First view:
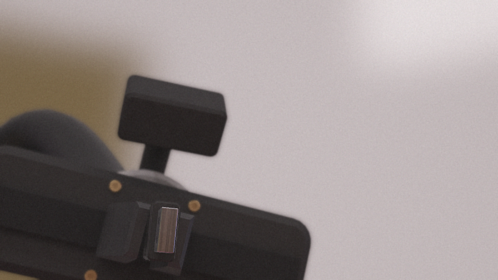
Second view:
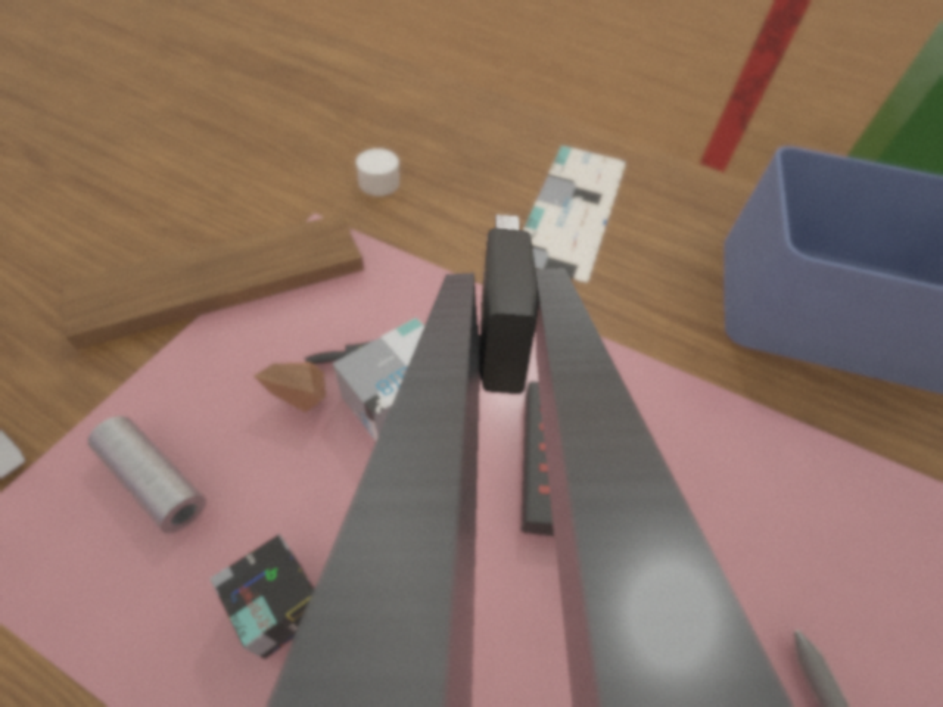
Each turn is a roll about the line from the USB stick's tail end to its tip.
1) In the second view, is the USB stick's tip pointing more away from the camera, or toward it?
Away
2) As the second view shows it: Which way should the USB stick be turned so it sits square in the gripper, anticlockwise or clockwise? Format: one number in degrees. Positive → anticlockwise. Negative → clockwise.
+8.4
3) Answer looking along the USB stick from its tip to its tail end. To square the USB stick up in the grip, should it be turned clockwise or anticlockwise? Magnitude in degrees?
Clockwise, 8.4°
